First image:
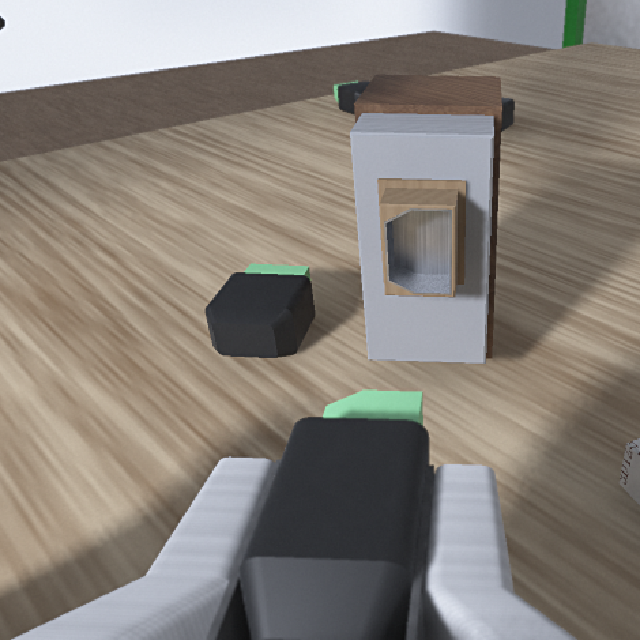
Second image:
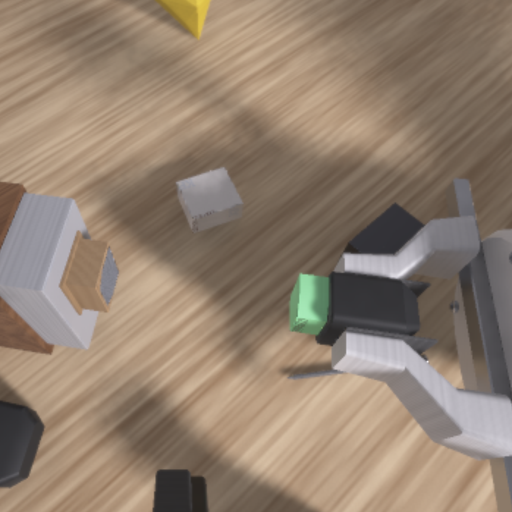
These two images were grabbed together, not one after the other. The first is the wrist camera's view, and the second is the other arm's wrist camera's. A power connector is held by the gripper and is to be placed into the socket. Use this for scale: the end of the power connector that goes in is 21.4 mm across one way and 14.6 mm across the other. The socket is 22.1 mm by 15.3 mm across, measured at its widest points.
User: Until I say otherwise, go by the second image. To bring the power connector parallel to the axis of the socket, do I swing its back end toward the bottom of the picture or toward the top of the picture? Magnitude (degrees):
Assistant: 0°
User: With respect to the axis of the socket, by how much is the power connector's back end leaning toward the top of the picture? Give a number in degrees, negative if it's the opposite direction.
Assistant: 0
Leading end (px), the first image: (377, 443)
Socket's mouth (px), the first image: (418, 253)
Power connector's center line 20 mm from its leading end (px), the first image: (355, 548)
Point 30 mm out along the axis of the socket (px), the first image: (405, 316)
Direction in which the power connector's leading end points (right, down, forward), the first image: [0.03, -0.52, 0.85]
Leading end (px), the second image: (293, 304)
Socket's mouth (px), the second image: (109, 278)
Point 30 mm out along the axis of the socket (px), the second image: (187, 289)
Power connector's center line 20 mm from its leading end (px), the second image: (351, 312)
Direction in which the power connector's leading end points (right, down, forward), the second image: [-0.99, -0.11, 0.13]
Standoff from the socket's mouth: 68.4 mm
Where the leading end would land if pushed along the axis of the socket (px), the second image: (109, 278)
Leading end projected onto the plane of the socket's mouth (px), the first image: (418, 253)
